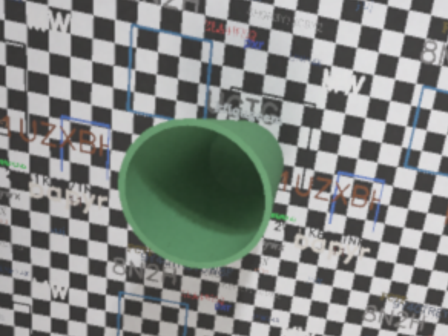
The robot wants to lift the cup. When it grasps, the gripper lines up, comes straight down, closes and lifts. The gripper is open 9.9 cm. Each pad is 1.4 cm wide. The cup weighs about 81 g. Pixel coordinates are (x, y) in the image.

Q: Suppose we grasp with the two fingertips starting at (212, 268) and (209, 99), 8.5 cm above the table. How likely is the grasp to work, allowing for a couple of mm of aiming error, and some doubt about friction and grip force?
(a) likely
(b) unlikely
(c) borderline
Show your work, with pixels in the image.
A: Way in: clear.
The fingers overlap it by 2.5 cm from their tips.
Width at the pads: 8.0 cm
Once gripped, the pads press on it head-on.
Weight: about 81 g
Center of mass: (225, 175), 0.1 cm horizontally from the middle of where it's gripped
The pads can hold that.
Answer: a
